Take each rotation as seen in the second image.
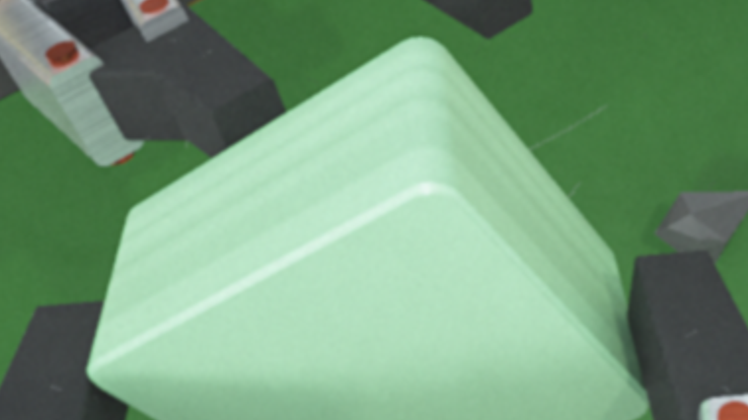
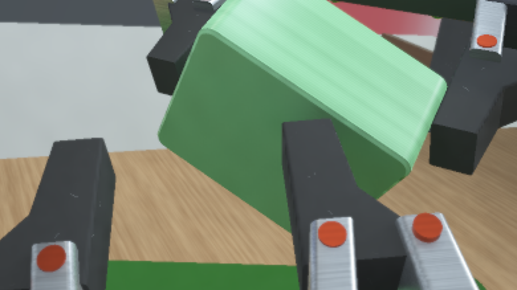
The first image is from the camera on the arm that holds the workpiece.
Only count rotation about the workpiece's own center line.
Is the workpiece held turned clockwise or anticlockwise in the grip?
Clockwise
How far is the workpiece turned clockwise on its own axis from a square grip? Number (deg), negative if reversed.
31
